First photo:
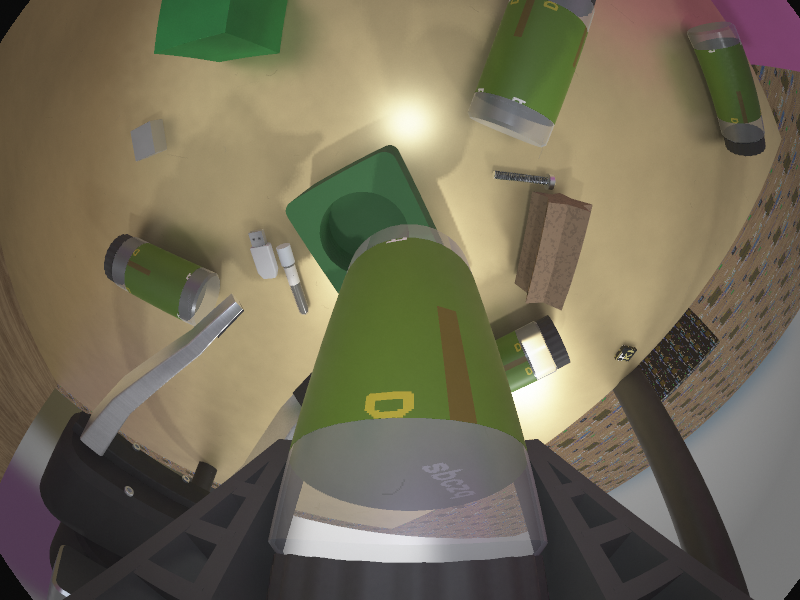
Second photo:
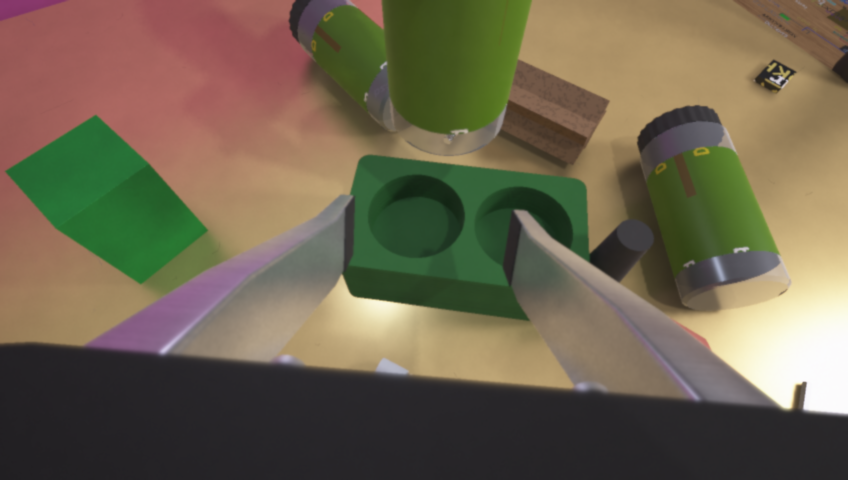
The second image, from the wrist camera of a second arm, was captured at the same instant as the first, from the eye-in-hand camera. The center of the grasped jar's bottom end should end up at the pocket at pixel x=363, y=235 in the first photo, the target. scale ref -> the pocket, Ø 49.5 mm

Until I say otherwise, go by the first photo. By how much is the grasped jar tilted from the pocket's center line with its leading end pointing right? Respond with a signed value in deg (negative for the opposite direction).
0.2
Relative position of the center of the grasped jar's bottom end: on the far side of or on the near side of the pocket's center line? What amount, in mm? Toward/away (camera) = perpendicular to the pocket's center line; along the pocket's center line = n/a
5 mm to the near side
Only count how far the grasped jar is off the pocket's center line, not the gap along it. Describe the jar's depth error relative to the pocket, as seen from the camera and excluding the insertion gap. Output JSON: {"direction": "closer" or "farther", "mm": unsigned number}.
{"direction": "closer", "mm": 5}
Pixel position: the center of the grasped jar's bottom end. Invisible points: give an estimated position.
(409, 280)
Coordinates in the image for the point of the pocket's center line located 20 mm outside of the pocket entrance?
(358, 251)
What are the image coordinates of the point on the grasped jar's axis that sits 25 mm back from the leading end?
(409, 318)
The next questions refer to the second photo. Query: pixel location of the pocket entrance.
(416, 214)
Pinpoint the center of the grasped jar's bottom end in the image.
(446, 114)
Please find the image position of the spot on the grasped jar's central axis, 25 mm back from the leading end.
(450, 67)
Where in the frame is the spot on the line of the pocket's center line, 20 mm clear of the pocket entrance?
(416, 192)
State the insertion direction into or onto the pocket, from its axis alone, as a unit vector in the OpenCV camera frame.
[-0.01, 0.46, 0.89]
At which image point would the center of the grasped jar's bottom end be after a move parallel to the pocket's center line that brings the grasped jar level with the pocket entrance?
(441, 180)
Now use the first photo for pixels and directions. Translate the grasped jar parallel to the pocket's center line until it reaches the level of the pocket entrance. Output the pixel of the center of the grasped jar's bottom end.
(409, 234)
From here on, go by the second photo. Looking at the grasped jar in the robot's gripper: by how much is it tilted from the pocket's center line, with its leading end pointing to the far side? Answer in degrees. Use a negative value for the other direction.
0.2
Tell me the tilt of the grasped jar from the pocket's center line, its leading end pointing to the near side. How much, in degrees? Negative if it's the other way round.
-0.2
